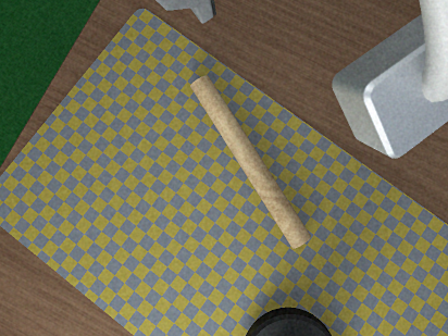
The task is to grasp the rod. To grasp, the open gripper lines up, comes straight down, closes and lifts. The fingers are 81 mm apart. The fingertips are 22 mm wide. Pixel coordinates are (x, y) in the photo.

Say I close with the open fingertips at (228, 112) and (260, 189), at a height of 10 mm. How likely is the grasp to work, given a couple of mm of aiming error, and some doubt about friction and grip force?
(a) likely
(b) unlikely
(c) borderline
b
